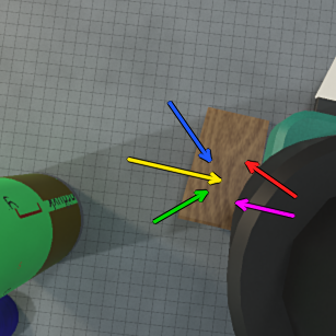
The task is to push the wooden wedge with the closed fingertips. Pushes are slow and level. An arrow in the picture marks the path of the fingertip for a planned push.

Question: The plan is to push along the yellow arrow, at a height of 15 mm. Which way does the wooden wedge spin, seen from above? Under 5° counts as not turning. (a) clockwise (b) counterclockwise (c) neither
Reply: c
